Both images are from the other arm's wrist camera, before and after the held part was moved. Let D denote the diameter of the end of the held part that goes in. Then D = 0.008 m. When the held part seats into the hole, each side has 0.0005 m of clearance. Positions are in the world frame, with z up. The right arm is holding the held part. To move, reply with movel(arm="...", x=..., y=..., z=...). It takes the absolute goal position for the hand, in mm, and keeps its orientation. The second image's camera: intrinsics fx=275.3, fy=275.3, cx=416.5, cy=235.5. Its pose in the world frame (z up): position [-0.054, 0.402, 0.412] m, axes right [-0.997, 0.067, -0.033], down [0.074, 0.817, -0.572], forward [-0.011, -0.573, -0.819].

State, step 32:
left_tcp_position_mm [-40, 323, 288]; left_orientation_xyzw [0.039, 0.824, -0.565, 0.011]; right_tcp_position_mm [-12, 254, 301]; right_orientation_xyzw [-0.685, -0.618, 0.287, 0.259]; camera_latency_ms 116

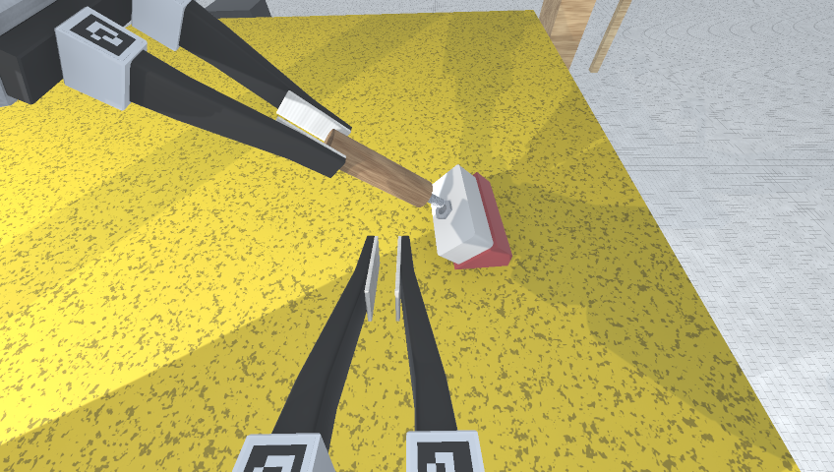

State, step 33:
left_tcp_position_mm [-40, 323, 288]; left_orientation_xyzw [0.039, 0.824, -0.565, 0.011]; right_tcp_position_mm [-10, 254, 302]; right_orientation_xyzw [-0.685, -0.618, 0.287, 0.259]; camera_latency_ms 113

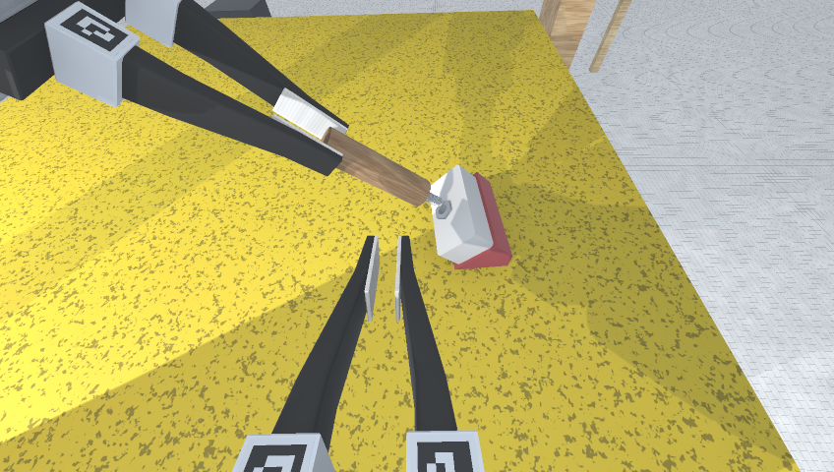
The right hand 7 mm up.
movel(arm="right", x=-10, y=254, z=309)
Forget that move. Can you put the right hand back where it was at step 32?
movel(arm="right", x=-12, y=254, z=301)
